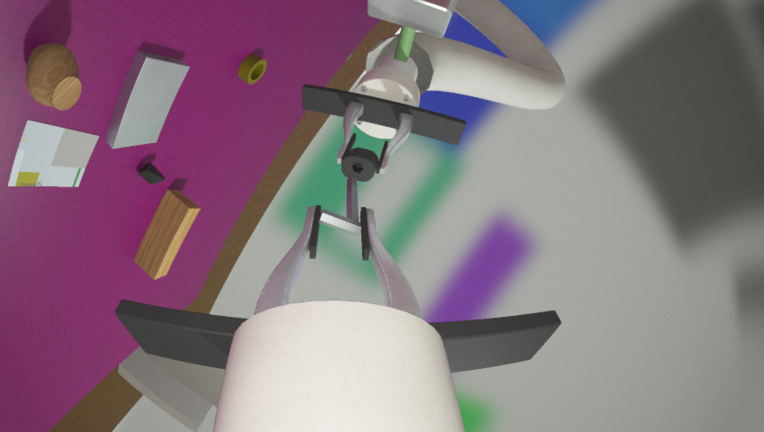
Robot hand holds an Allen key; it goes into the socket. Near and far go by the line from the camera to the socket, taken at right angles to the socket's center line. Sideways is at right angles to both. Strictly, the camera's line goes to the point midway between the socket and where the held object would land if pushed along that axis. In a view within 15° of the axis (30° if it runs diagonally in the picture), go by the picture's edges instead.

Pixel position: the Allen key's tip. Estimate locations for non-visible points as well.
(352, 181)

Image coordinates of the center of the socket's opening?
(357, 167)

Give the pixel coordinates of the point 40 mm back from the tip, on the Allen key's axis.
(352, 223)

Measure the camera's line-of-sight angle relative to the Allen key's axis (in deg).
28 degrees

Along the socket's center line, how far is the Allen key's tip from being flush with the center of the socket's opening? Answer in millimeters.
12.6 mm

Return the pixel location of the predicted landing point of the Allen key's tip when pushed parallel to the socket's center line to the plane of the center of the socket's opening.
(356, 172)

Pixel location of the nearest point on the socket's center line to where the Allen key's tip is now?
(353, 176)

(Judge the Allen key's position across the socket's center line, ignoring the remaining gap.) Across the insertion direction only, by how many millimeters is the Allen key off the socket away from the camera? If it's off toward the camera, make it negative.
+3.2 mm

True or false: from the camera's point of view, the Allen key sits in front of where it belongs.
False

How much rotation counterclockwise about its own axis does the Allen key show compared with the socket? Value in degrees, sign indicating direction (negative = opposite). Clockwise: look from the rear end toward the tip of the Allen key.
-16
